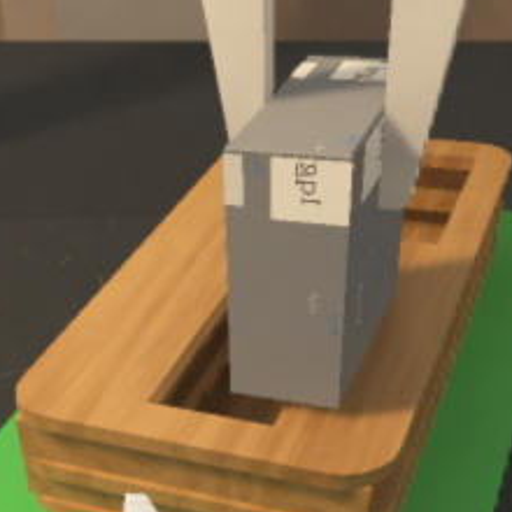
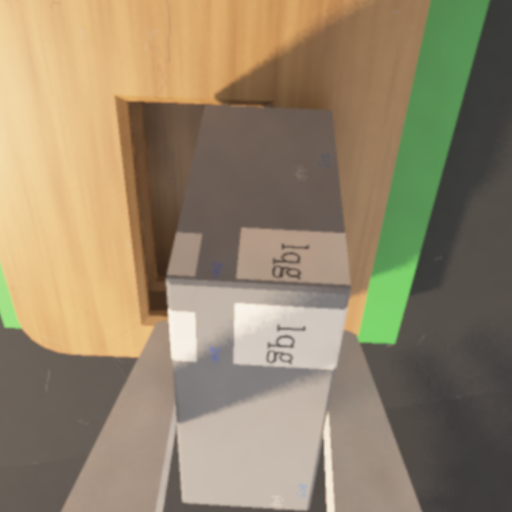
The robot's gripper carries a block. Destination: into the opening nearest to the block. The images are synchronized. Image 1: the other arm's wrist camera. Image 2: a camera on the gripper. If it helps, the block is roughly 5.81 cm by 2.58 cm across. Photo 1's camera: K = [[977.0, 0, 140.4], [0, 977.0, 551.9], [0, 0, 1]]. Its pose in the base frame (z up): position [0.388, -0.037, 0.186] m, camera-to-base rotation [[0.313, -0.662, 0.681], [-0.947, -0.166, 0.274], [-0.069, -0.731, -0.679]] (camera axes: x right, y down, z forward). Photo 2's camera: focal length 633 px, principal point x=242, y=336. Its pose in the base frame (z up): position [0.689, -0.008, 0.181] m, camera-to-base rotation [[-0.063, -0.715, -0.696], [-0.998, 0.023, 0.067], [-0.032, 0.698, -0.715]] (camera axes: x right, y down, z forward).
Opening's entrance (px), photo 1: x=255, y=343
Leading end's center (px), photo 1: x=318, y=339
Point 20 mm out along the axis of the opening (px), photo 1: x=256, y=271
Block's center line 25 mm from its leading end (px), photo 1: x=322, y=245
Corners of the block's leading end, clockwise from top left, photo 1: x=303, y=281, x=393, y=292, x=336, y=409, x=234, y=393
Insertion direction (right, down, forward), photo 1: [0.07, 0.73, 0.68]
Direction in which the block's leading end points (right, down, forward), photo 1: [0.09, 0.74, 0.67]
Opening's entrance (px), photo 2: x=197, y=230
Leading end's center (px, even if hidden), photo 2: x=261, y=225
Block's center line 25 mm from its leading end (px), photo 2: x=257, y=294
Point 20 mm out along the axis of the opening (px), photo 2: x=190, y=283
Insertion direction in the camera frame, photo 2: [0.03, -0.70, 0.72]
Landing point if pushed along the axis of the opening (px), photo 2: x=261, y=221
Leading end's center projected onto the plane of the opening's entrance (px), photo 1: x=318, y=346
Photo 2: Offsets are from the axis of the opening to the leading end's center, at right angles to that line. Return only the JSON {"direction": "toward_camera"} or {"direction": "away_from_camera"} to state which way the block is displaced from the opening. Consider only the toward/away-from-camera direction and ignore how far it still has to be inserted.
{"direction": "toward_camera"}
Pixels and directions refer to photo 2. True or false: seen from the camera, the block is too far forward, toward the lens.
True
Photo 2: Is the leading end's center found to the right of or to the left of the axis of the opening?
Right
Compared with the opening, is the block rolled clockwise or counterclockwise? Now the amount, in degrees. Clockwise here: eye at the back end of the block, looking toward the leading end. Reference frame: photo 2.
0 degrees
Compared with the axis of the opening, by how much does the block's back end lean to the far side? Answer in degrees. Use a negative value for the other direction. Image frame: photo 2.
0
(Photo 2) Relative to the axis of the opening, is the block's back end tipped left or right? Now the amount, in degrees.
Left, 1 degree
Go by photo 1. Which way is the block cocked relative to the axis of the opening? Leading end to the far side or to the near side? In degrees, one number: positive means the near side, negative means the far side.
1
